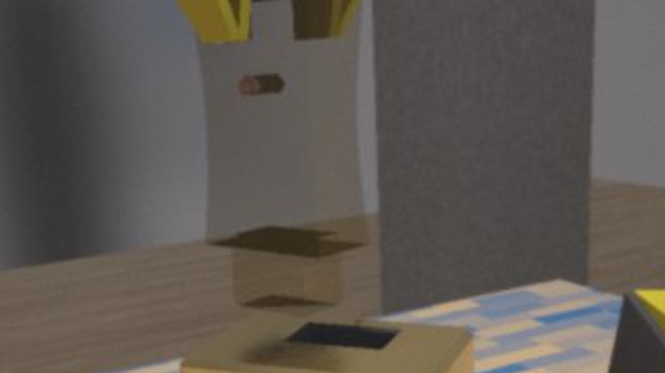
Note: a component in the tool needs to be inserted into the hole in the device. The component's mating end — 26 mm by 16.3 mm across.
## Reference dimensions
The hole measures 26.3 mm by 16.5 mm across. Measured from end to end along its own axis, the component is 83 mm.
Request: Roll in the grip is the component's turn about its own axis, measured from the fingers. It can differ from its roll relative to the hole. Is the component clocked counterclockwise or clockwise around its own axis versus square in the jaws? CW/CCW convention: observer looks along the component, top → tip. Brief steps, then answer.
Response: Across its tip, its midline runs from (255,299) to (322,311)
Square in the fingers, that would run from (261,297) to (316,313)
So it's rolled about 11° counterclockwise
Final answer: Counterclockwise
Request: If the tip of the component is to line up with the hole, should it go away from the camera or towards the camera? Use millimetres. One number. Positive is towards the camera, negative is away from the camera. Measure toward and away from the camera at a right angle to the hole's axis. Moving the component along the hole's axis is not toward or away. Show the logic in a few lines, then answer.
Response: Tip at (288,305), hole at (342,335)
Gap along the axis ≈ 7.2 mm
Pushed straight in, it lands at (289,329)
Its miss has a component of 8.3 px away from the camera
Scale that way ≈ 1.1 px/mm
Offset = 8.3 / 1.1 = 7.5 mm
Final answer: 7.5
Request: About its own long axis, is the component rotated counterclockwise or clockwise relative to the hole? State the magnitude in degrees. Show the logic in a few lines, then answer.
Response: Across its tip, its midline runs from (255,299) to (322,311)
Matched to the hole, that would run from (248,302) to (329,308)
So it's rolled about 16° clockwise
Final answer: Clockwise, 16 deg
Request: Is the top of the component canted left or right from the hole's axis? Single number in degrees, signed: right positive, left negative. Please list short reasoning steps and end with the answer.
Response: Tip at (288,305)
50 mm back along its center line: (280,124)
If it were straight, that would be at (277,125)
The difference has a component of 2.7 px right
At about 3.75 px/mm, that's 2.7 / 3.75 = 0.7 mm
Its top leans asin(0.7 / 50) = 1° that way, so its tip points left
Final answer: 1
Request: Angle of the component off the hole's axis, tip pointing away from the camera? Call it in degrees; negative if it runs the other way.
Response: -2
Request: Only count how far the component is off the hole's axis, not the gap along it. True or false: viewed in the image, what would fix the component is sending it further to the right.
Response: True
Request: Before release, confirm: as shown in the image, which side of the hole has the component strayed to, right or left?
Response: Left
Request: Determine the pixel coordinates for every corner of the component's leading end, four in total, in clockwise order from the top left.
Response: (237,305), (273,294), (340,305), (304,317)
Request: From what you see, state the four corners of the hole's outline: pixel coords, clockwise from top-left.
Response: (286,340), (310,323), (398,329), (379,348)
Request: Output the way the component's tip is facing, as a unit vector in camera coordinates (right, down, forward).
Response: [0.05, 0.97, 0.23]
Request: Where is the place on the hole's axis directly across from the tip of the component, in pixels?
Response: (341,310)
